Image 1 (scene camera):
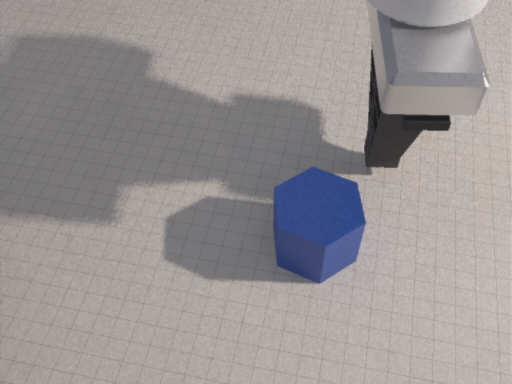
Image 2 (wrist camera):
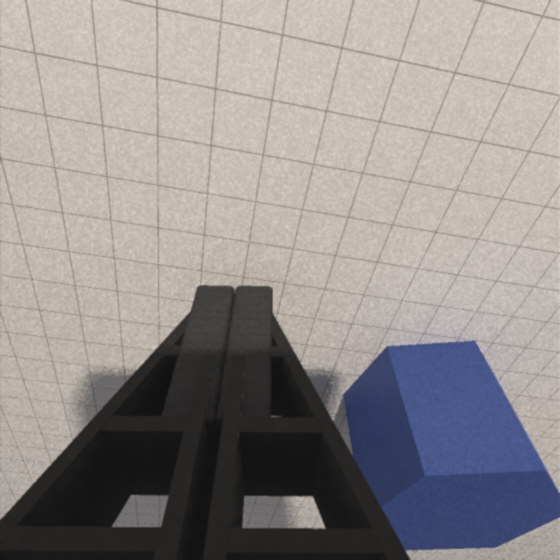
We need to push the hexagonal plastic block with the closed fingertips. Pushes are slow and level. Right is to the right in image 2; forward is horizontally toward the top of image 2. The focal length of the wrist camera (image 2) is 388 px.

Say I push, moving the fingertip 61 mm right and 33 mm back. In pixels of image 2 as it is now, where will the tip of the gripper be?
[445, 396]

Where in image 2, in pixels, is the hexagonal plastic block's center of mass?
[440, 444]

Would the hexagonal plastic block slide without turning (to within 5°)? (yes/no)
no
